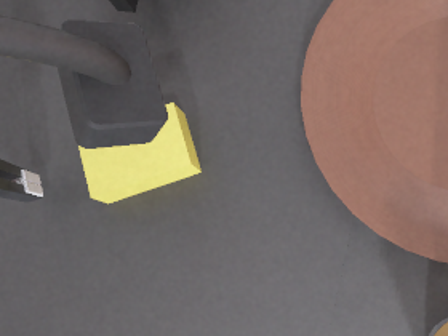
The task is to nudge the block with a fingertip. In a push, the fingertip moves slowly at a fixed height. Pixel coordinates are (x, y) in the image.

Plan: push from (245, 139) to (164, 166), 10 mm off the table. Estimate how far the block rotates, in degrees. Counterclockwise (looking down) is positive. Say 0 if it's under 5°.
-10
